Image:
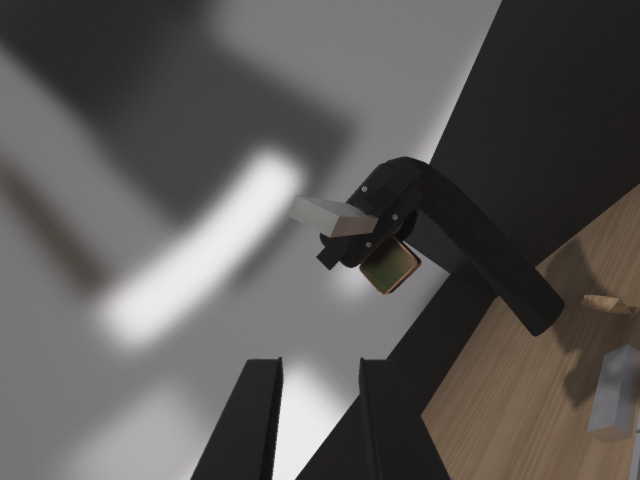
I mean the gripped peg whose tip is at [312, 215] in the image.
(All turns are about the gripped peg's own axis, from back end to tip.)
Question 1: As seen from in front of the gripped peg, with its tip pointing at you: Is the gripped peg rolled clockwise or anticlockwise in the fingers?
anticlockwise
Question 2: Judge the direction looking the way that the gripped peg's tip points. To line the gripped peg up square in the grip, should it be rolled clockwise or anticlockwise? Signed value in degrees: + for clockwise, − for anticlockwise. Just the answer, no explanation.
-18
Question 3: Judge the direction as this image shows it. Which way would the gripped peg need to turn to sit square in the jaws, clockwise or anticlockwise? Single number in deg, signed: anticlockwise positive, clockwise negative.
-18
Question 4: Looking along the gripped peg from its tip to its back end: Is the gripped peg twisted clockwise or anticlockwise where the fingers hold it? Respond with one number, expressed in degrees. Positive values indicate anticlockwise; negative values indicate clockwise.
18
